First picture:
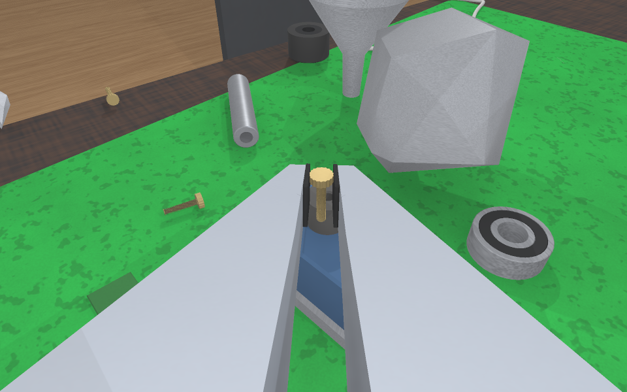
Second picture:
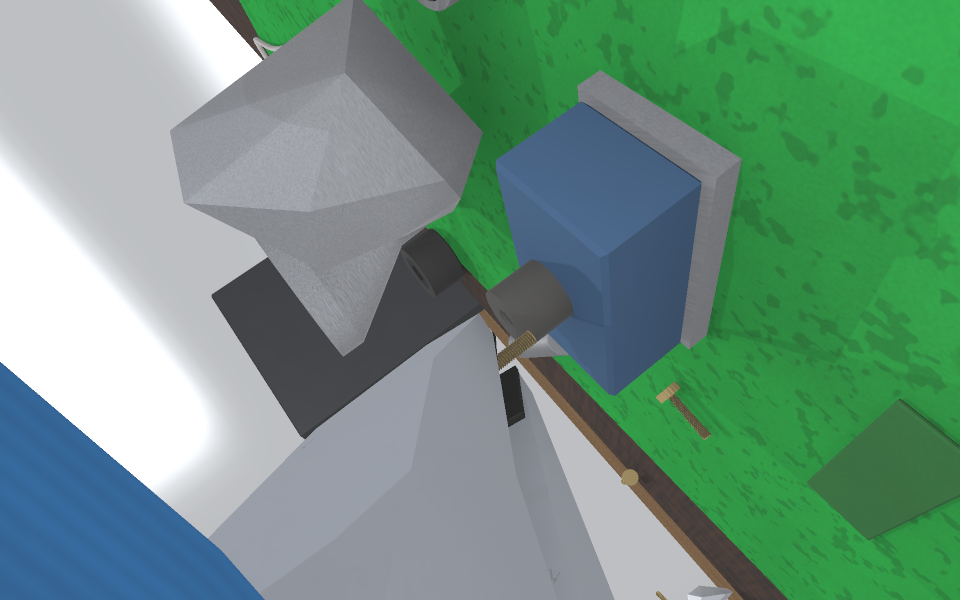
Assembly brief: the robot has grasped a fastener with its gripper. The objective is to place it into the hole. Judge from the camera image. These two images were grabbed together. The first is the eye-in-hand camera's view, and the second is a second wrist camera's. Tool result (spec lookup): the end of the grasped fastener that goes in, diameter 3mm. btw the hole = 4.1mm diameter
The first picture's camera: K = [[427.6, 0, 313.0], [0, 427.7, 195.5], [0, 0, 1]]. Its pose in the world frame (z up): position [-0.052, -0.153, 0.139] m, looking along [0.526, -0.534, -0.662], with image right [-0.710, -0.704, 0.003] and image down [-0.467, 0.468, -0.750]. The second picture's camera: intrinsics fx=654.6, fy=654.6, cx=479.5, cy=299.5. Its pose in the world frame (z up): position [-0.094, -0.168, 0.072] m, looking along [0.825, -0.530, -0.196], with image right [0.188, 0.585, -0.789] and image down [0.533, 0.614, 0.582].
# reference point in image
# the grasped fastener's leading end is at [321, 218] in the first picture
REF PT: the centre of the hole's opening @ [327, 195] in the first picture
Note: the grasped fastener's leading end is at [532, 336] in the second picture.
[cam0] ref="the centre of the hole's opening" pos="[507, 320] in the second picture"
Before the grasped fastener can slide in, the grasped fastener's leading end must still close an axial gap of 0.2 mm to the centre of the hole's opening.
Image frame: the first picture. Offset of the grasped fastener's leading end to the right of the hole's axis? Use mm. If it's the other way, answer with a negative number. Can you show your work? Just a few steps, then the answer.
Leading end at [321, 218], hole at [327, 195]
Gap along the axis ≈ 0.2 mm
Pushed straight in, it lands at [321, 219]
Its miss has a component of 5.9 px left
Scale that way ≈ 3.07 px/mm
Offset = 5.9 / 3.07 = 1.9 mm
Answer: -1.9
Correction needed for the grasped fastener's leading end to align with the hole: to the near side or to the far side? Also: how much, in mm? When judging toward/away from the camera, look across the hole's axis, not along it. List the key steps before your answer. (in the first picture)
The first picture: leading end at [321, 218], hole at [327, 195]
The second picture: leading end at [532, 336], hole at [507, 320]
Let g be the gap along the axis, d the offset away from the first picture's camera, and s the offset to the right in the first picture
s ≈ -1.9 mm
In the first picture it looks -7.4 mm out along the axis: 0.75 g + 0.66 d + 0.01 s = -7.4
In the second picture it looks -2.0 mm out along the axis: 0.98 g + 0.2 d - 0.06 s = -2.0
Solving: g = 0.2 mm, d = -11.4 mm
Answer: 11.4 mm to the far side
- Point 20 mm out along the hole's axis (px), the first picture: [329, 146]
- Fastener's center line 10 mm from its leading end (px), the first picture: [321, 194]
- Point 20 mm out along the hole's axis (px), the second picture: [429, 379]
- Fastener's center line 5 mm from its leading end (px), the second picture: [511, 352]
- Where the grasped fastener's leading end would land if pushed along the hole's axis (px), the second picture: [533, 335]
